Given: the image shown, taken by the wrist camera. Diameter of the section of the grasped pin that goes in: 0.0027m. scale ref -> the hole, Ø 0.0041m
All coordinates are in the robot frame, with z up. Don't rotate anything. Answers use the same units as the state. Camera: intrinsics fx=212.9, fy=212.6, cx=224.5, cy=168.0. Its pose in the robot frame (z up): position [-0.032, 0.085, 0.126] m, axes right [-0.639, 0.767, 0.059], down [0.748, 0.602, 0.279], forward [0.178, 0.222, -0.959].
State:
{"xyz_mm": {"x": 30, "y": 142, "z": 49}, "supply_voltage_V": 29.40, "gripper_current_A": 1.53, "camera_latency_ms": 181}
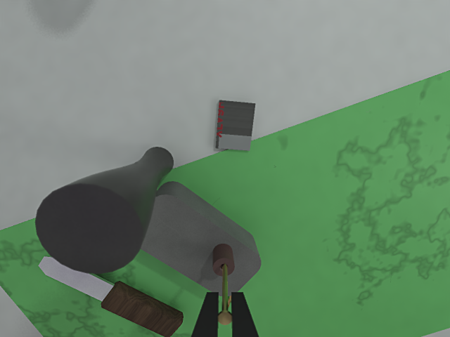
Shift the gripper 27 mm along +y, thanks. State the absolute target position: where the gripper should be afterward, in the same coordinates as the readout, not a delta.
{"x": 30, "y": 169, "z": 49}
